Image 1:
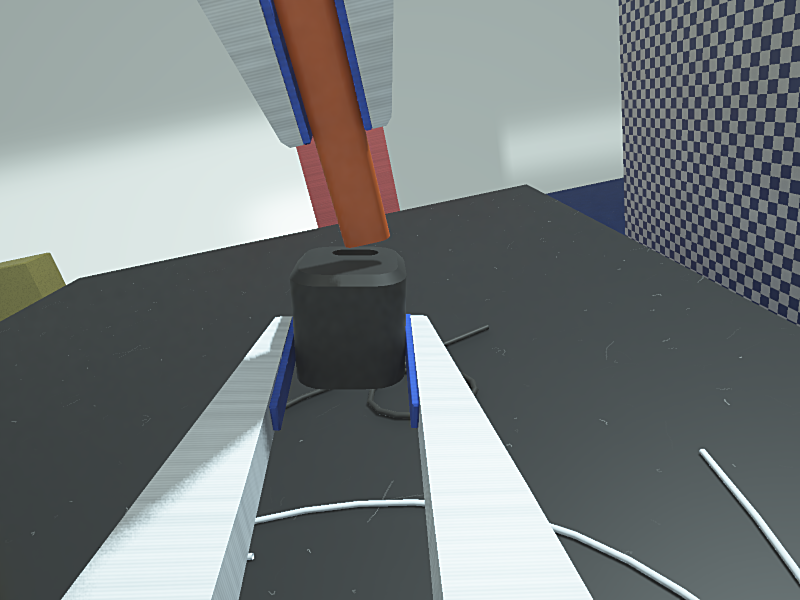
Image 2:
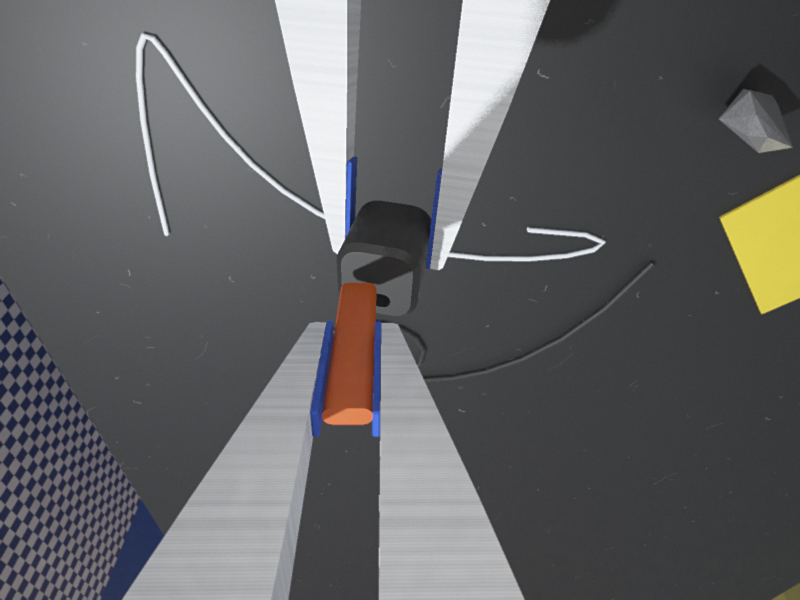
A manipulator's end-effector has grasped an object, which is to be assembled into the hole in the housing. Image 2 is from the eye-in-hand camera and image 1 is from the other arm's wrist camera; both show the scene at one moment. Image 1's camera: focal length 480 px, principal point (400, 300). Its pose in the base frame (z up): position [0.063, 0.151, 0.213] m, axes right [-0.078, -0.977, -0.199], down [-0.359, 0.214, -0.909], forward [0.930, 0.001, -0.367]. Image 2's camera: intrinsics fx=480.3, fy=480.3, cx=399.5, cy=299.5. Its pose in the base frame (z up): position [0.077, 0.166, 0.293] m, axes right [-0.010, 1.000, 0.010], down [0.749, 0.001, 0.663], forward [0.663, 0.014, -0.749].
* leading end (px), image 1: (367, 240)
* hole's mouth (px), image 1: (355, 252)
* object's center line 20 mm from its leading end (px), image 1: (343, 149)
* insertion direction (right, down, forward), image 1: [-0.01, 0.93, 0.36]
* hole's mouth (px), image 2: (372, 299)
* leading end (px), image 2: (358, 289)
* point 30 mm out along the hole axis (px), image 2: (344, 374)
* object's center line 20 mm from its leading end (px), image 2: (355, 329)
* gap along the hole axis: 4.8 mm
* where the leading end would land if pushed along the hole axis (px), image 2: (363, 279)
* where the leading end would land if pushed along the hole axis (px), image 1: (367, 261)

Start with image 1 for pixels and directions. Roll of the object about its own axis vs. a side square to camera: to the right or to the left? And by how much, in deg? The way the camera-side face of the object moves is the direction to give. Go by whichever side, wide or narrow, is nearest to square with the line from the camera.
4 deg left

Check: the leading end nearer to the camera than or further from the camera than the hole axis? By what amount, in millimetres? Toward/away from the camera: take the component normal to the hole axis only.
7.3 mm nearer

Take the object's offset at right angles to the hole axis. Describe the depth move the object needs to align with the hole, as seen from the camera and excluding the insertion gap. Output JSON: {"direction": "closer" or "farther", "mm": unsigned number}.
{"direction": "farther", "mm": 7.3}

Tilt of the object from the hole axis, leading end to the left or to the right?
right

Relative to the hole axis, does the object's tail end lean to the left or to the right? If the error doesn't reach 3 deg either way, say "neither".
left

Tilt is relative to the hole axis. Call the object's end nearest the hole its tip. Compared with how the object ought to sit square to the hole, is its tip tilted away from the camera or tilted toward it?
Away from the camera

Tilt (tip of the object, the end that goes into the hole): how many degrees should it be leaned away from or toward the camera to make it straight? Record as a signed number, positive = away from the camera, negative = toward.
-10°
